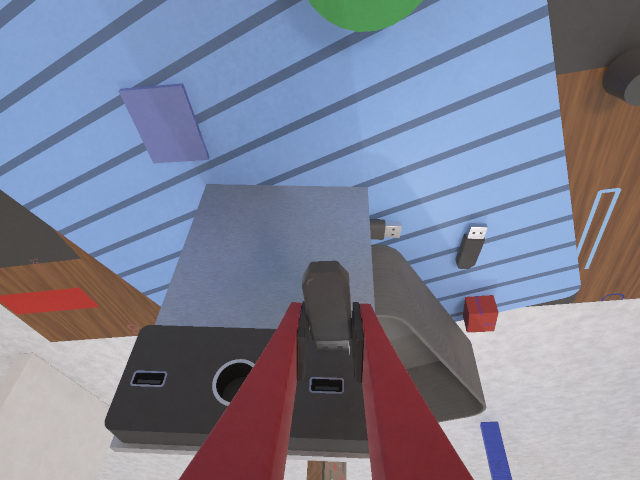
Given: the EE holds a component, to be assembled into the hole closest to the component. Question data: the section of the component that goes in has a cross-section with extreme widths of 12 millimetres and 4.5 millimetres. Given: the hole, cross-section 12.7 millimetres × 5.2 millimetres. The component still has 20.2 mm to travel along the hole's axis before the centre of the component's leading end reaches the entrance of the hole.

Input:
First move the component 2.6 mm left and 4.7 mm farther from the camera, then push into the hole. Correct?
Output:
No. That move goes the wrong way. Tilt the component's tail end 4.7° right and 3.9° closer to the camera, pivoting on its leading end. Shift the component 2.6 mm left and 4.7 mm closer to the camera. Then push it straight in.
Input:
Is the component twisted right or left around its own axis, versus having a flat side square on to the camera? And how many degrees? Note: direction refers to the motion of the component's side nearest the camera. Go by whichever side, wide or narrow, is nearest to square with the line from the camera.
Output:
Left, 6.5°
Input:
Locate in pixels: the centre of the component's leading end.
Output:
[334, 350]
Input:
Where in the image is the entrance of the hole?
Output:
[326, 385]
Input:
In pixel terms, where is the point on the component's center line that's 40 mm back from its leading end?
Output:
[325, 280]
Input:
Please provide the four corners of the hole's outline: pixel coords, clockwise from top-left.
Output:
[311, 378], [342, 379], [342, 392], [310, 390]
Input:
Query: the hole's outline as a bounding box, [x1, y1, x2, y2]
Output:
[310, 378, 342, 392]
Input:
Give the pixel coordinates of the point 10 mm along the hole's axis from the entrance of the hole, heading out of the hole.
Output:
[326, 374]
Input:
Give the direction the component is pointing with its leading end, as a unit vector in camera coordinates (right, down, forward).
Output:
[0.09, 0.73, 0.67]
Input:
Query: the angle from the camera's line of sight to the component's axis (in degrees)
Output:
32.4°
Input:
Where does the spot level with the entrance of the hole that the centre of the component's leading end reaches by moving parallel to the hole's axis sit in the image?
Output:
[333, 374]
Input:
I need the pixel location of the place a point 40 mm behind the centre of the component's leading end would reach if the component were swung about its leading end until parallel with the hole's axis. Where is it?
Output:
[336, 287]
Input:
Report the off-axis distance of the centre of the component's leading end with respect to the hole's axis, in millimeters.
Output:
5.4 mm
